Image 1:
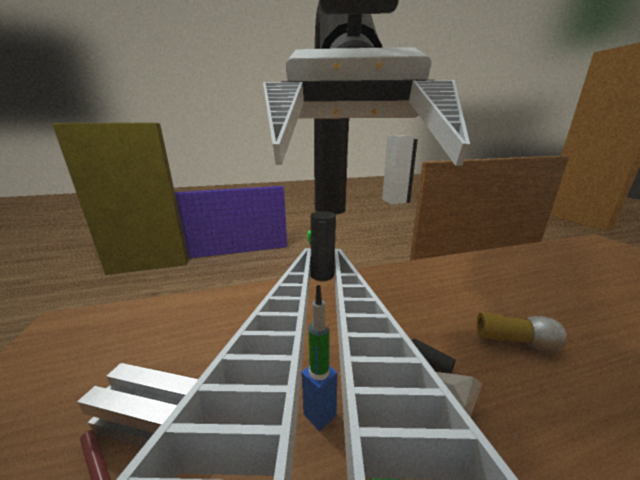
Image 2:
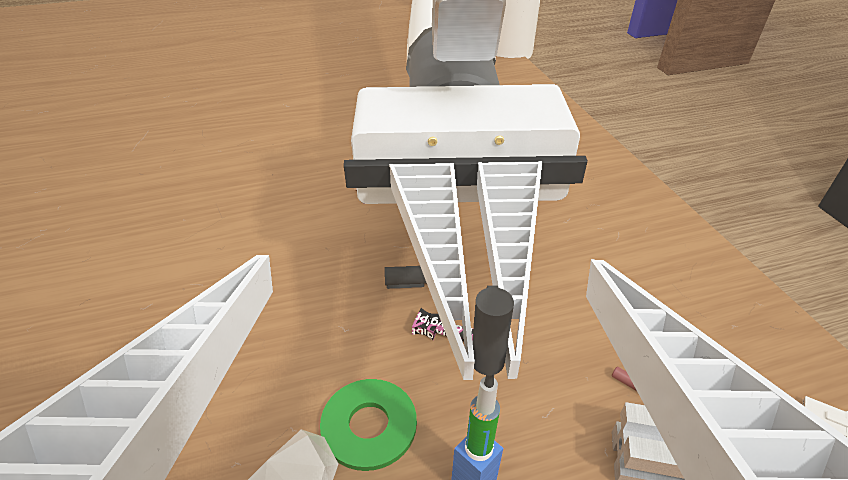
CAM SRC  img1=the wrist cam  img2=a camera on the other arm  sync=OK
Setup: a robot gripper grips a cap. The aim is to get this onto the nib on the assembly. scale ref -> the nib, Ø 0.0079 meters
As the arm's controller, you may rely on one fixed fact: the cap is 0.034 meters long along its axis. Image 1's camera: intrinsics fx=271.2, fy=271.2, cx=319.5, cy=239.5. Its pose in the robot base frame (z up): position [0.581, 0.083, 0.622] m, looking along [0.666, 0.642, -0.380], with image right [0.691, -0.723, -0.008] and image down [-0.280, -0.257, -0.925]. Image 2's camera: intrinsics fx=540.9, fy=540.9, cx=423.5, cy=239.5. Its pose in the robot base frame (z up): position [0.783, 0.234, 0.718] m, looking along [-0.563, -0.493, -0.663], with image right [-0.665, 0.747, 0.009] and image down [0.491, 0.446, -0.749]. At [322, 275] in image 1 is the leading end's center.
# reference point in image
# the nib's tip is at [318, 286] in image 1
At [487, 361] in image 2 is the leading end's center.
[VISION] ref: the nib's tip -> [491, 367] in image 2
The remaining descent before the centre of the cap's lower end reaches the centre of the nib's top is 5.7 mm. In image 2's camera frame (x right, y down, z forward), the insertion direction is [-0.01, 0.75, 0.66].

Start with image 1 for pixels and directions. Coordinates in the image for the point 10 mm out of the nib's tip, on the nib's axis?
[318, 269]
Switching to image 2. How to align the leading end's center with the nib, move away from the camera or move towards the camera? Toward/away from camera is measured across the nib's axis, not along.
away
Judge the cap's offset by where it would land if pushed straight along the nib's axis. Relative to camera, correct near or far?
Far
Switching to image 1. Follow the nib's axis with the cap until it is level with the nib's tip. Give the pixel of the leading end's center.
[322, 284]
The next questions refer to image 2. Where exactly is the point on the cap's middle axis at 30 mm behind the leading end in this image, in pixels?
[493, 309]
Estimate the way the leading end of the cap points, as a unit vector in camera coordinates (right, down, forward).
[0.01, 0.74, 0.67]
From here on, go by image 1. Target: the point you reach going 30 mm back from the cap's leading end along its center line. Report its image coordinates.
[323, 222]
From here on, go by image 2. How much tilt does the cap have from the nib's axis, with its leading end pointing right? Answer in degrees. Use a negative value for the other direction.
1
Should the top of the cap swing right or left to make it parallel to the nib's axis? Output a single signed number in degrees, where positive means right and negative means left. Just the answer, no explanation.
1
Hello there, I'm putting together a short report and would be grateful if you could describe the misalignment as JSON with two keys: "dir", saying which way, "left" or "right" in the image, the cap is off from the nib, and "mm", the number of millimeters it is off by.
{"dir": "left", "mm": 1.8}
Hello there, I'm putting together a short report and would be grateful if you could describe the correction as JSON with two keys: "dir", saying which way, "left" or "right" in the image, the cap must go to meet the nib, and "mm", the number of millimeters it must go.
{"dir": "right", "mm": 1.8}
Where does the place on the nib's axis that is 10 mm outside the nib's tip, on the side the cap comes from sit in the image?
[493, 351]
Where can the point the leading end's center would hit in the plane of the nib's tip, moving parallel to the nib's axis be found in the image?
[486, 370]
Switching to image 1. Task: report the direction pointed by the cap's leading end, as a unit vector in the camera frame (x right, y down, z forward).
[-0.01, 0.93, 0.37]
